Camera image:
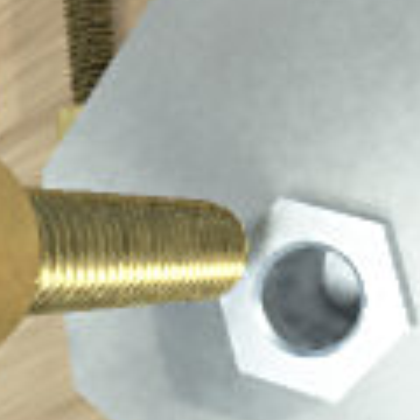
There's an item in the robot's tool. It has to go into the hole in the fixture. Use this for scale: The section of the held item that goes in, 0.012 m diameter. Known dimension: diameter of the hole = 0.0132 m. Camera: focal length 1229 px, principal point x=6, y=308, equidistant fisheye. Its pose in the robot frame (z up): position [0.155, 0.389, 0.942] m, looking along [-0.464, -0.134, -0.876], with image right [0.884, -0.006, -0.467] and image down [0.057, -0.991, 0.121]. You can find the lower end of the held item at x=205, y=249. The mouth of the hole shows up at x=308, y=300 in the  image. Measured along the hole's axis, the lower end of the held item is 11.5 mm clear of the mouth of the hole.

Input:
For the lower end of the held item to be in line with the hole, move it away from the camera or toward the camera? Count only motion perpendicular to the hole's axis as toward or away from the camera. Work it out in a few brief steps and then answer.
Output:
Tip at x=205, y=249, hole at x=308, y=300
Gap along the axis ≈ 11.5 mm
Pushed straight in, it lands at x=234, y=242
Its miss has a component of 52.0 px away from the camera
Scale that way ≈ 7.52 px/mm
Offset = 52.0 / 7.52 = 6.9 mm
Answer: toward

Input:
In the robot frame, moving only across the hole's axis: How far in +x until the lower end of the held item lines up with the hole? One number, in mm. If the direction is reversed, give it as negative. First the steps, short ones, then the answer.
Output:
Move down in the image ≈ 9.9 mm, along [0.36, -0.93, 0.00]
Move away from the camera ≈ -6.9 mm, along [-0.93, -0.36, 0.00]
x: 9.9 × 0.36 + -6.9 × -0.93 = 10.0 mm
Answer: 10.0

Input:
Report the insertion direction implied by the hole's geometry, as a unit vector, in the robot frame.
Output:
[0.00, 0.00, -1.00]

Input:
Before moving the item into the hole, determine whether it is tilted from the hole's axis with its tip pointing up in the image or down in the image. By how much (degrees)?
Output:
down, 6°

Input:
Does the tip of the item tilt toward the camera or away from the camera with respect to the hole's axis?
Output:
toward

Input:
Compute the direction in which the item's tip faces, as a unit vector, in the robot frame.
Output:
[0.11, -0.07, -0.99]

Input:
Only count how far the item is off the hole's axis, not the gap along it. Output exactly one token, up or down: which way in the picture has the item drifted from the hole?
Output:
up

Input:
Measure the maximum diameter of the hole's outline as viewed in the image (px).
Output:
105 px

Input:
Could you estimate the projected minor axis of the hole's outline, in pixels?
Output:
100 px

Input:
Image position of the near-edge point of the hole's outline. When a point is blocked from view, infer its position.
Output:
x=356, y=283

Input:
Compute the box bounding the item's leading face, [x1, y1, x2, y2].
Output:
[162, 201, 249, 297]

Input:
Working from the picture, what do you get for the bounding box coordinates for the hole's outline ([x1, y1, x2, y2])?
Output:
[259, 248, 359, 351]

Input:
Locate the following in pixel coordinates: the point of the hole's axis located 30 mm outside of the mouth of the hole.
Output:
x=239, y=333

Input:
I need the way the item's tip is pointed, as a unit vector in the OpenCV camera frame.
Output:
[0.56, -0.04, 0.83]

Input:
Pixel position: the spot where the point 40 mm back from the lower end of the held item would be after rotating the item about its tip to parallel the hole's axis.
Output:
x=62, y=284

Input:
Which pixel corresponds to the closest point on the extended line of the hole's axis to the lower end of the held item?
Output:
x=285, y=311

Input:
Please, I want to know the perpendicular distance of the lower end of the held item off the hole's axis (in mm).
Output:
12.1 mm
